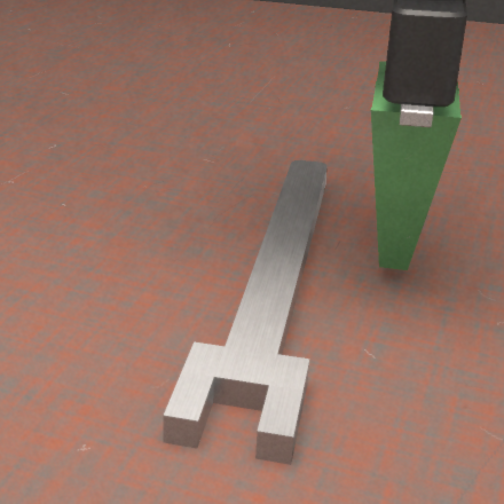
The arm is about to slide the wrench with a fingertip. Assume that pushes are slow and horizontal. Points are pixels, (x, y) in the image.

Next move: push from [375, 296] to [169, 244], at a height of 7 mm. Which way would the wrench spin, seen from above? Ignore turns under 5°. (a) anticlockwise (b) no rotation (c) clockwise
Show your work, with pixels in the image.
In the image, it goes mostly left.
The center of mass is at [274, 283].
The push's line passes above the center of mass.
Pushing left, above the center of mass, turns it counterclockwise.
Answer: a
